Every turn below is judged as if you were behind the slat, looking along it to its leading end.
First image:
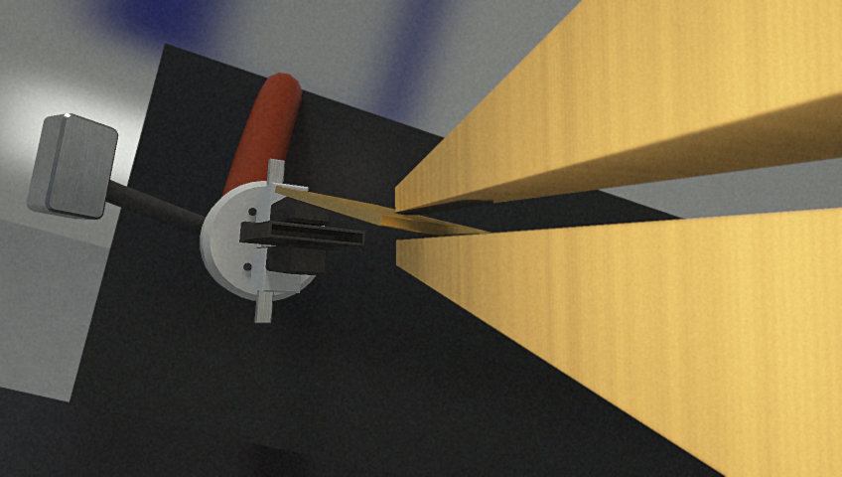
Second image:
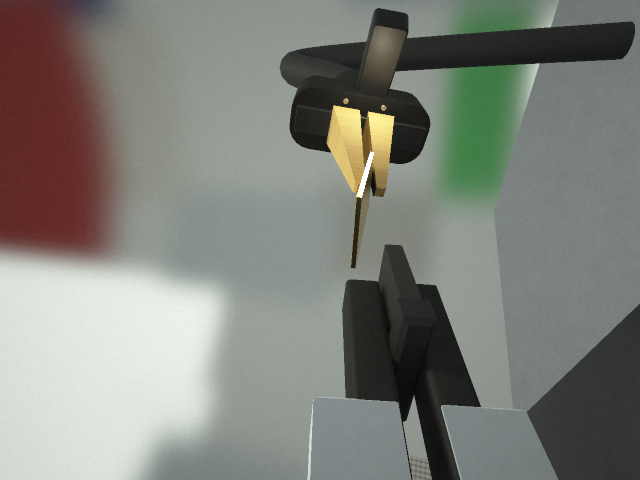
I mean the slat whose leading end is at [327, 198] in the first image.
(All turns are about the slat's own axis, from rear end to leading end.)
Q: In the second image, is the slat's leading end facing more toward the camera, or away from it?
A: toward

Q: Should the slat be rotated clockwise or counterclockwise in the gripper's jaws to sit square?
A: counterclockwise

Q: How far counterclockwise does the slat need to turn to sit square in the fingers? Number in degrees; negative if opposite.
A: +8
